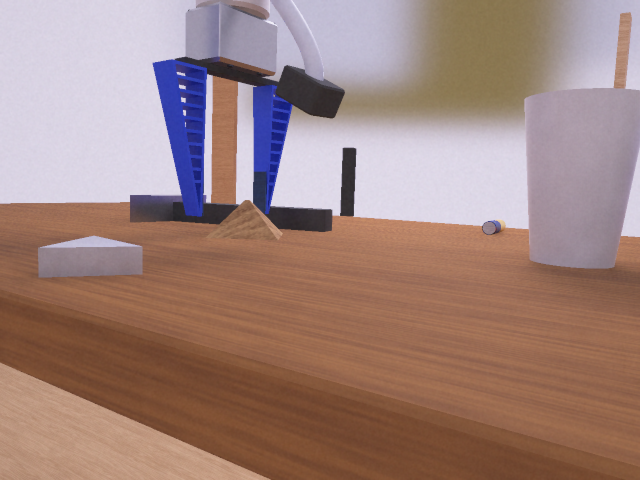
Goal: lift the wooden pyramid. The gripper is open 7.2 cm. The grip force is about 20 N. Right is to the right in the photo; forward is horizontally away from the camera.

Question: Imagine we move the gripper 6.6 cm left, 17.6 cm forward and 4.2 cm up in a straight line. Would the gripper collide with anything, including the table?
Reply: No.
